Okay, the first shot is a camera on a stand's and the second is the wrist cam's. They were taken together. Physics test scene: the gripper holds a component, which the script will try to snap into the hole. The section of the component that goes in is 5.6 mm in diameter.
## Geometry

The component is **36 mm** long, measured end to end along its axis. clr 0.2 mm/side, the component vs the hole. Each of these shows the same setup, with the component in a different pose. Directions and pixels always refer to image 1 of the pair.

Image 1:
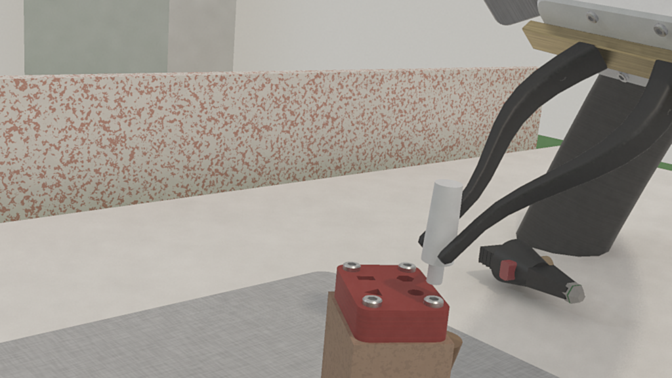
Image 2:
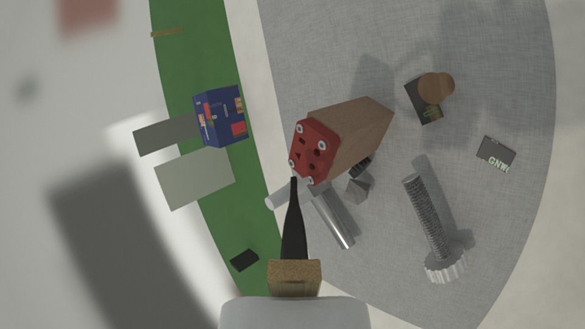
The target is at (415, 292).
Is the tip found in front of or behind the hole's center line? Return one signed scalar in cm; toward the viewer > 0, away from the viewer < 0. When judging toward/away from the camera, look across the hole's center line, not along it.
0.52

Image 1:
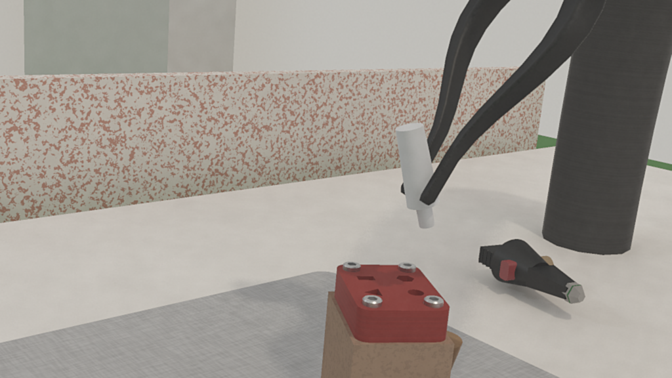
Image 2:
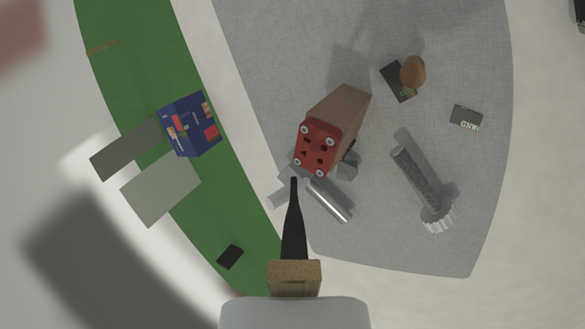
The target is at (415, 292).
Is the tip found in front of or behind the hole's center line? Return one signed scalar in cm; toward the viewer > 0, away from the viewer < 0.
-0.07

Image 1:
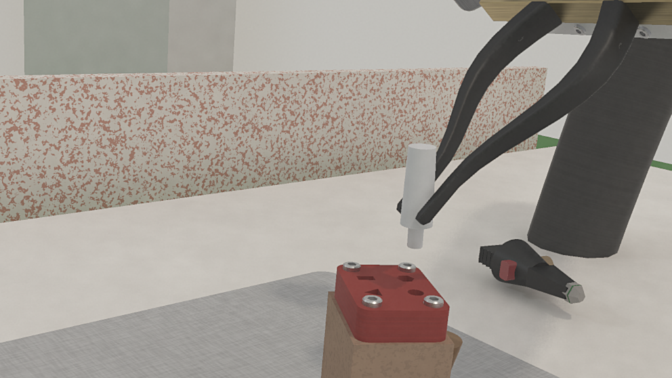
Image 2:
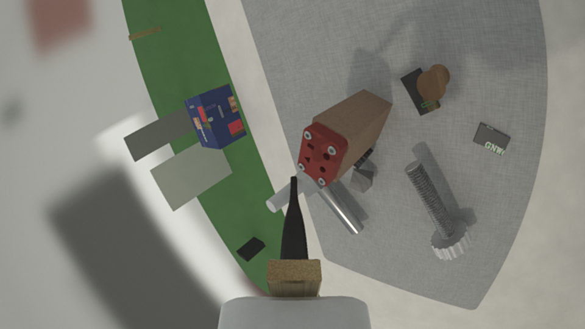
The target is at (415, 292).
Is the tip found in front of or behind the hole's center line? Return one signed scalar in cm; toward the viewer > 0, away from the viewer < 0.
-0.01
